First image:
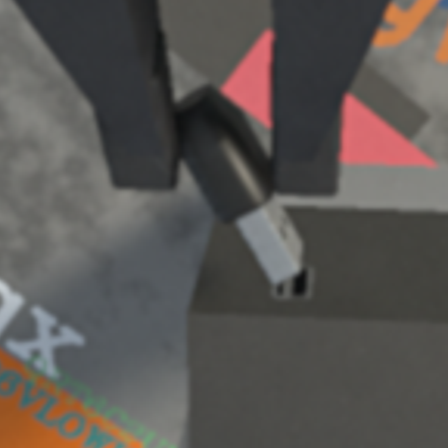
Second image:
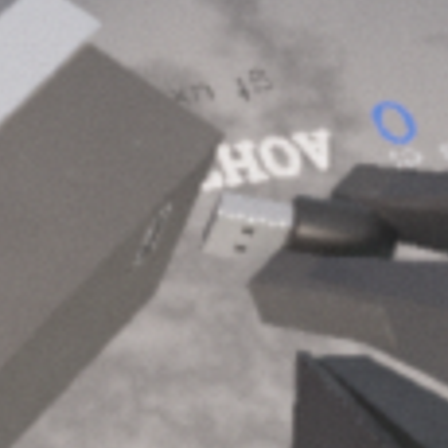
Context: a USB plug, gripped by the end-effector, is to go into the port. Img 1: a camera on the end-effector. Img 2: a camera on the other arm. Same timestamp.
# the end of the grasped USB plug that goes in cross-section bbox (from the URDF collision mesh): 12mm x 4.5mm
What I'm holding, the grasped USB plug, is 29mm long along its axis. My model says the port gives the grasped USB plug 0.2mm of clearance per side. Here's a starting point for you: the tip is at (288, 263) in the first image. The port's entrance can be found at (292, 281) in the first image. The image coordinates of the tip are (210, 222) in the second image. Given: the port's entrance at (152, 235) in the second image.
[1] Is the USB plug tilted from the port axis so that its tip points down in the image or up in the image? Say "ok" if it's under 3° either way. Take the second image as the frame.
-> down
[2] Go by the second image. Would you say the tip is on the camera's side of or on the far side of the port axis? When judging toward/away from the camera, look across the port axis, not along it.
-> camera's side
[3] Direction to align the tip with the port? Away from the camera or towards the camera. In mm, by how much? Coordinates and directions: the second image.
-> away, 10 mm
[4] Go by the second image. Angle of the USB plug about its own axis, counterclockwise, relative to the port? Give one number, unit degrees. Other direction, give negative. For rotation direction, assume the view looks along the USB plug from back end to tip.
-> 0.0
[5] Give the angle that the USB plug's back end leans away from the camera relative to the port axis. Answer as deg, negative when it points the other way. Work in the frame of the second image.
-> 18.4
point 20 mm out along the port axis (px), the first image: (296, 166)
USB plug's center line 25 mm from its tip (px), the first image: (206, 122)
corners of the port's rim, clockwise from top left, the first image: (279, 267), (308, 268), (306, 297), (276, 296)
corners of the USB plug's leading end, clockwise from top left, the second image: (220, 191), (218, 213), (200, 252), (202, 231)
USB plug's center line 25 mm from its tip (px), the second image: (362, 250)
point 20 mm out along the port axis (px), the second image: (248, 303)
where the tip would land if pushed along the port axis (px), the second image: (170, 194)
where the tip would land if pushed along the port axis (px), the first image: (287, 312)
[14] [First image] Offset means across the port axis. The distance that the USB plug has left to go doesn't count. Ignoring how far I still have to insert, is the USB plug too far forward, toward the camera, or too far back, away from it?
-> It's too far forward.
